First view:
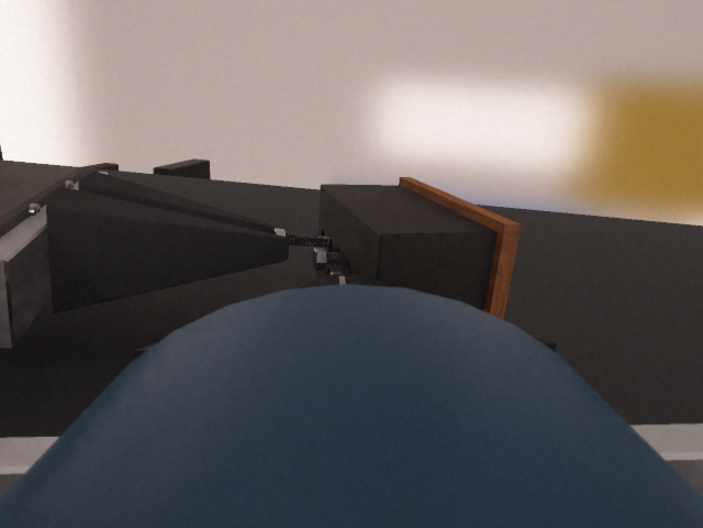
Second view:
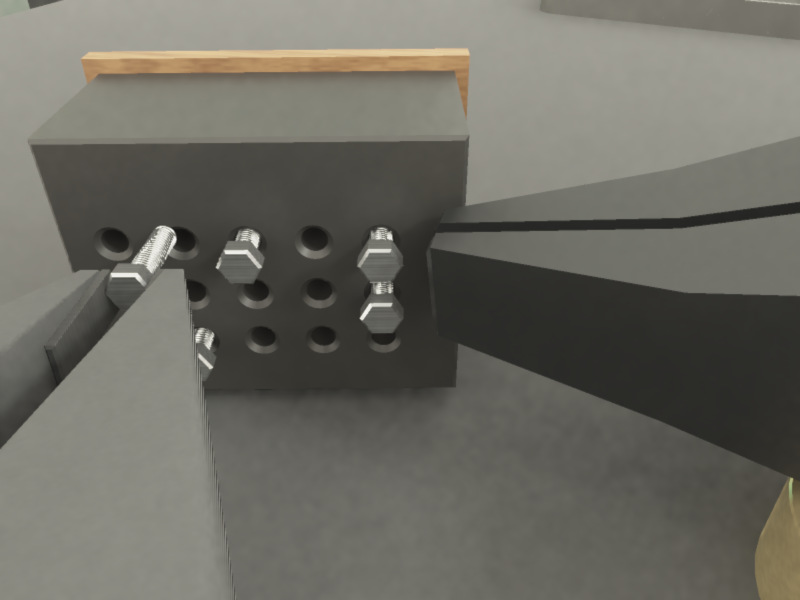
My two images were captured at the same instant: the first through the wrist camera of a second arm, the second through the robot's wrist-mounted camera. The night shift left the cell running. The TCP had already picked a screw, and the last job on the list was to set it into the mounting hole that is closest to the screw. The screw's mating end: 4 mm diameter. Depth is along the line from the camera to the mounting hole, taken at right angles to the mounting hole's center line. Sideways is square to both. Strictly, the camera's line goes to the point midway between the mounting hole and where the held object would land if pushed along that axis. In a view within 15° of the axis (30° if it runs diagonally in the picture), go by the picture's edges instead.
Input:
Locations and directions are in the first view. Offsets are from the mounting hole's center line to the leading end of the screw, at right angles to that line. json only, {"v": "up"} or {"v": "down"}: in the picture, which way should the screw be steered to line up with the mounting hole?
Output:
{"v": "down"}
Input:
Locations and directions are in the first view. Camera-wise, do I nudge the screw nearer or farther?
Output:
nearer
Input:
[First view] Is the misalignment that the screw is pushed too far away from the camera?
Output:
Yes
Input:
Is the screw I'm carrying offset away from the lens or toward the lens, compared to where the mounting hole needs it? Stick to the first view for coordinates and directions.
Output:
It's offset away from the lens.
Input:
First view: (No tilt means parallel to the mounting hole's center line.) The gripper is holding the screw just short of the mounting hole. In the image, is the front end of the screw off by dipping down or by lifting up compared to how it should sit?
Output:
down
